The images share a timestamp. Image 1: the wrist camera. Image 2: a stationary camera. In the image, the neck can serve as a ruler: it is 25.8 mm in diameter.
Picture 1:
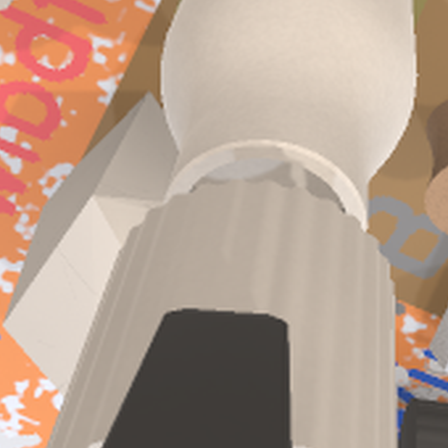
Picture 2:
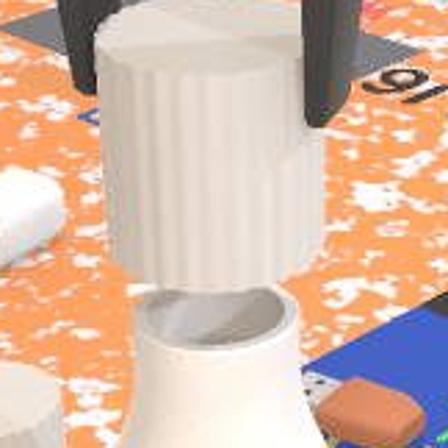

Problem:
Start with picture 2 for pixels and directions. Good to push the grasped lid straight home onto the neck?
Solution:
Yes. It's lined up and straight, so push it straight on.
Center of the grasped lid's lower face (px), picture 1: (255, 292)
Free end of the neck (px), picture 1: (264, 227)
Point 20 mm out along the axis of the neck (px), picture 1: (244, 347)
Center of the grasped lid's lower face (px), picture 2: (216, 242)
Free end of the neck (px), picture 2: (215, 310)
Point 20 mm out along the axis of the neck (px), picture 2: (211, 187)
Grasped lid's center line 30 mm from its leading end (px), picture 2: (209, 45)
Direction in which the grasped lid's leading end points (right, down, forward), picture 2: [0.04, 0.82, 0.58]
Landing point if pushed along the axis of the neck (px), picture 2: (218, 310)
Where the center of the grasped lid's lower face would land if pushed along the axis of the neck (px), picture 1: (265, 229)
